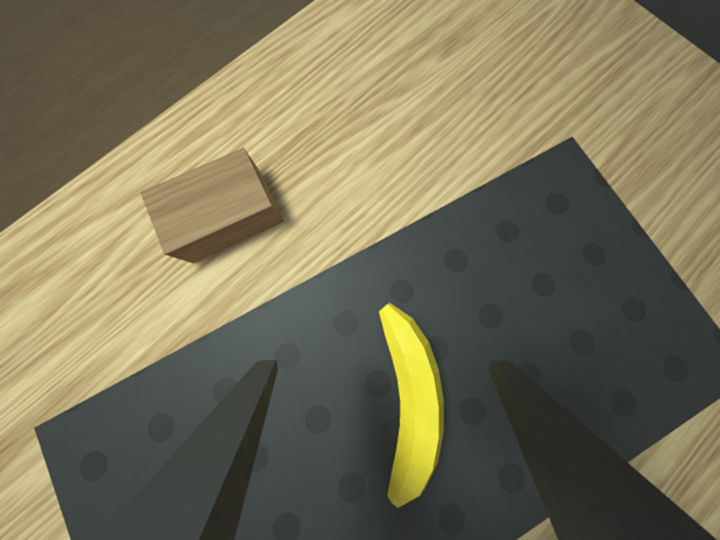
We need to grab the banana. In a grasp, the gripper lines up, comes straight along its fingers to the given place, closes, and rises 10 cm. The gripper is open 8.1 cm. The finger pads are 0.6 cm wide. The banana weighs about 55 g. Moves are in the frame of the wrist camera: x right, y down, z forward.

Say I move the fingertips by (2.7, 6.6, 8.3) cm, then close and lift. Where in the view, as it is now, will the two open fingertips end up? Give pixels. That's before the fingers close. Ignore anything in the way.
(353, 416) and (469, 417)

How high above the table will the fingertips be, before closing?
0.9 cm

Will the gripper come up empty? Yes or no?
No

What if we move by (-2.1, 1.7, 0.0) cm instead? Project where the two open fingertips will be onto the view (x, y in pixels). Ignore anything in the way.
(221, 409) and (434, 409)

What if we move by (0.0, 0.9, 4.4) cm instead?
(302, 351) and (450, 351)

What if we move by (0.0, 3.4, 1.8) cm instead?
(290, 424) and (469, 424)

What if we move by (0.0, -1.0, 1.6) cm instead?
(288, 328) and (472, 328)
